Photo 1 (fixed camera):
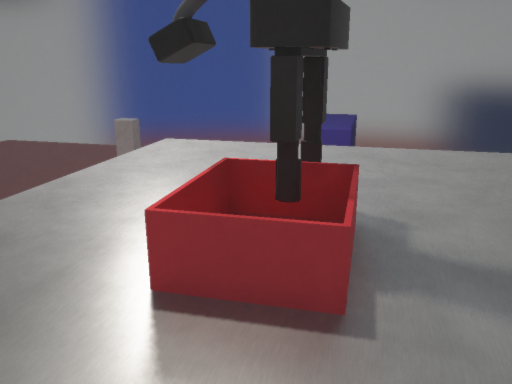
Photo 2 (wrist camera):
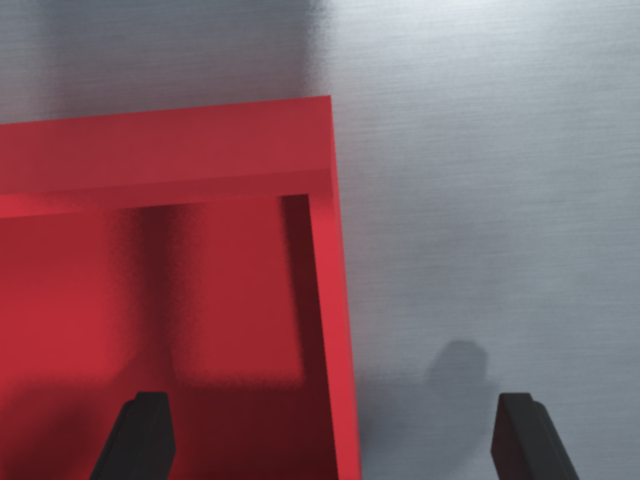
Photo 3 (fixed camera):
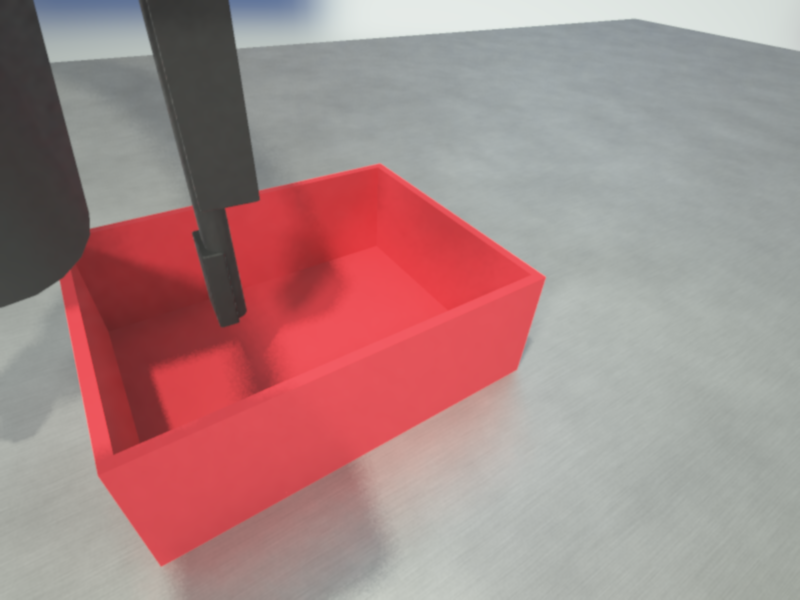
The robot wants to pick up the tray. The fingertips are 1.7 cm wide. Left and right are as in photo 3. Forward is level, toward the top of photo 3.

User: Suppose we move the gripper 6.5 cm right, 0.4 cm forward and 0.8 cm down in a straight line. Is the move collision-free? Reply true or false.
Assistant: false
